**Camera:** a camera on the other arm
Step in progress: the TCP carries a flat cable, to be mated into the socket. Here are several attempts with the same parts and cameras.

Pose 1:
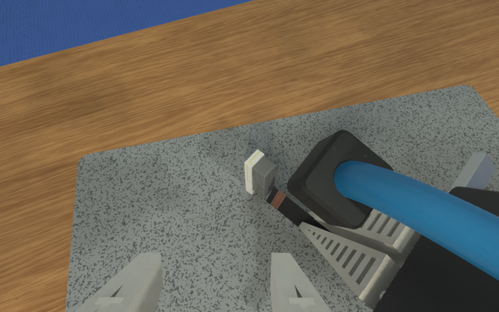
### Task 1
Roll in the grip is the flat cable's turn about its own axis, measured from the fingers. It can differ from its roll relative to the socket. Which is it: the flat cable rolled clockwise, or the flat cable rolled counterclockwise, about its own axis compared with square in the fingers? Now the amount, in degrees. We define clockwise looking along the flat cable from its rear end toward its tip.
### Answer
clockwise, 19°

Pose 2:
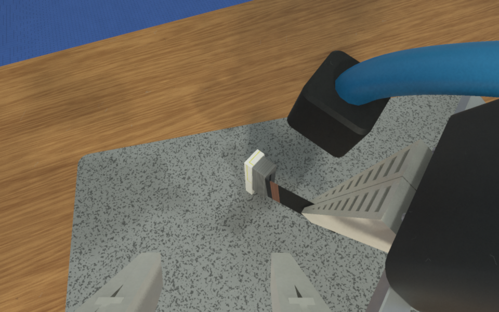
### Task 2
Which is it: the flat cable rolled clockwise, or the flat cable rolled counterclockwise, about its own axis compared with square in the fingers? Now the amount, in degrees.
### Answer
0°

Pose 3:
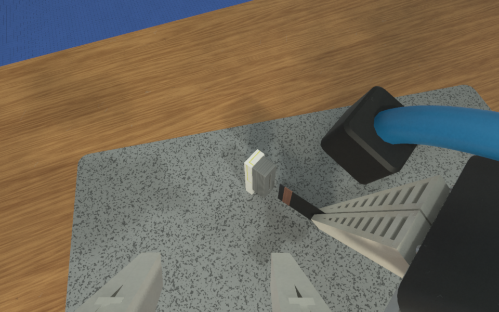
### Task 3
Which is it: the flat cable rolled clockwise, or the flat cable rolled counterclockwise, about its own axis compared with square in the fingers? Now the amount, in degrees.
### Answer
0°

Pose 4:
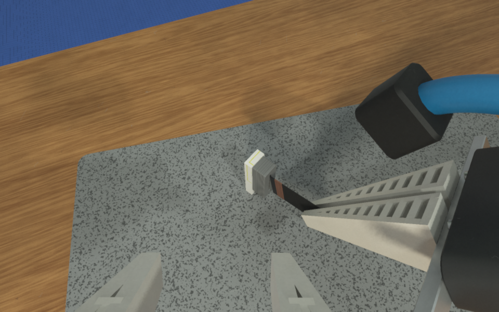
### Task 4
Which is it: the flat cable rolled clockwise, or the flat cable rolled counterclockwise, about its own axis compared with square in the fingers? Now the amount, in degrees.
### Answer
counterclockwise, 17°
